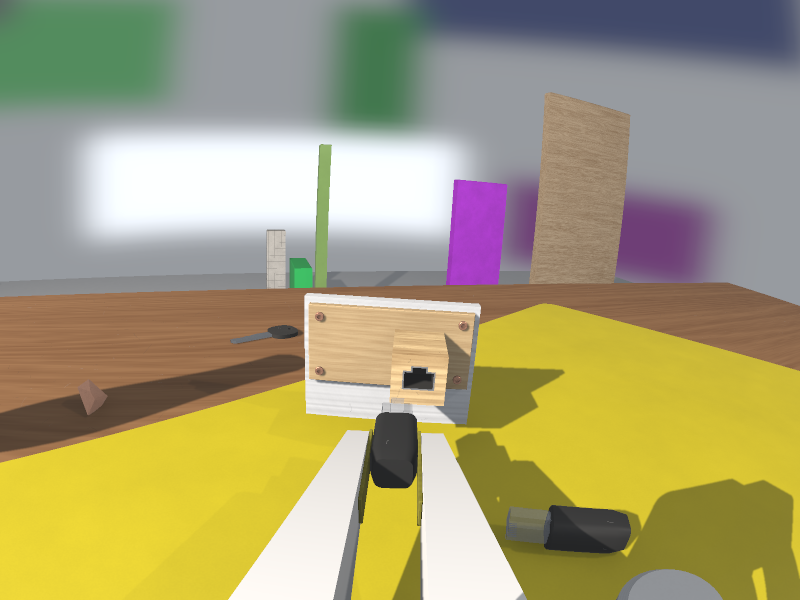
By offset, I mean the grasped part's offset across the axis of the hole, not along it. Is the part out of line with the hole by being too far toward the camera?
No
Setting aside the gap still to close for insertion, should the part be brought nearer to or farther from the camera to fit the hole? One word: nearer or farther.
nearer
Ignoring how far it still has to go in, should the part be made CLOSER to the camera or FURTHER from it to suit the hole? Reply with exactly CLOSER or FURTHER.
CLOSER
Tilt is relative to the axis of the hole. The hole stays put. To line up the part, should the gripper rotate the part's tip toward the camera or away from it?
Rotate the tip 3° toward the camera.
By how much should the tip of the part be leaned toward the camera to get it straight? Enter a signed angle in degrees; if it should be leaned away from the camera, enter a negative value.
3°
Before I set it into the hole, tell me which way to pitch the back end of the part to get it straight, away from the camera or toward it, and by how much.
Away from the camera by 3°
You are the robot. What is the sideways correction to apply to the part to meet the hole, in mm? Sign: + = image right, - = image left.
+8.2 mm
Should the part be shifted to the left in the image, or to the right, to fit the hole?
It should be shifted to the right.
